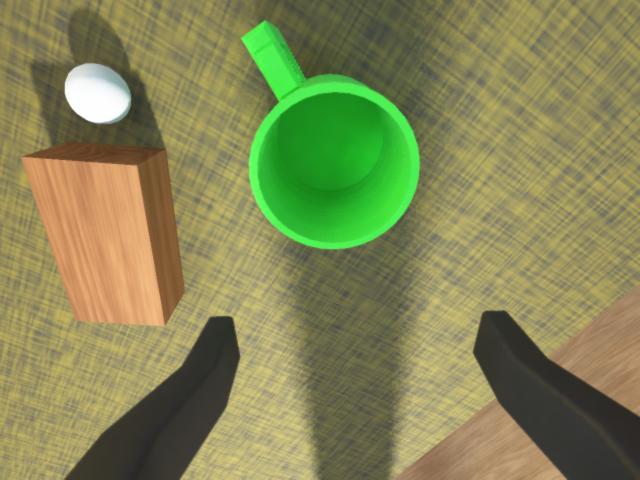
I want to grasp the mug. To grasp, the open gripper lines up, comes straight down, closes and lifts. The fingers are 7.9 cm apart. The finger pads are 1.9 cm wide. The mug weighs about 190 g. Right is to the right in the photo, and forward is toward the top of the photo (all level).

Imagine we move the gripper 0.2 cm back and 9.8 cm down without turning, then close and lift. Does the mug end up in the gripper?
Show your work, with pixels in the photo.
Open fingertips: [274, 220] and [409, 216]
Their height above the table: 4.2 cm
Way in: clear.
The fingers overlap it by 3.7 cm from their tips.
They meet a corner or a slope.
That's too steep for friction to hold.
Answer: No
